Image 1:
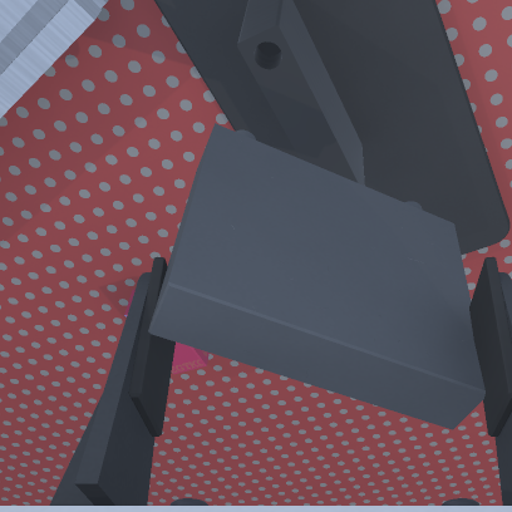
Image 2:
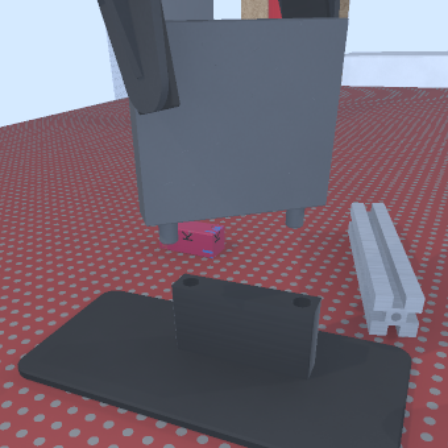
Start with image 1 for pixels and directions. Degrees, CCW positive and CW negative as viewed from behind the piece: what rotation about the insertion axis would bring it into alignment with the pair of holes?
-40°
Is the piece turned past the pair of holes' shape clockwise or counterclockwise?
counterclockwise
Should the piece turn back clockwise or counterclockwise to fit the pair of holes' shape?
clockwise
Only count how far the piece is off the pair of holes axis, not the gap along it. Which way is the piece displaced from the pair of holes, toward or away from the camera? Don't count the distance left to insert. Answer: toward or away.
toward
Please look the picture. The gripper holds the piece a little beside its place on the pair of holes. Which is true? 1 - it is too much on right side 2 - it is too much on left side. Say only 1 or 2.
1
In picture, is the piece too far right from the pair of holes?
Yes
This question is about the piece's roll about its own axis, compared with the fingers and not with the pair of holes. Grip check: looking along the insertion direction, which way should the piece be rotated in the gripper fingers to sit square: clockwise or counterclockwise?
Counterclockwise
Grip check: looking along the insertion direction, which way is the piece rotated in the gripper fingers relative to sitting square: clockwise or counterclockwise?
Clockwise
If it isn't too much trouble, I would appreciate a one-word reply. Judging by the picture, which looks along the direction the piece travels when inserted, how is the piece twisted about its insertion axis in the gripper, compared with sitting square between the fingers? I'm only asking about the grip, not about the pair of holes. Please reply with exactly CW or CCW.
CW
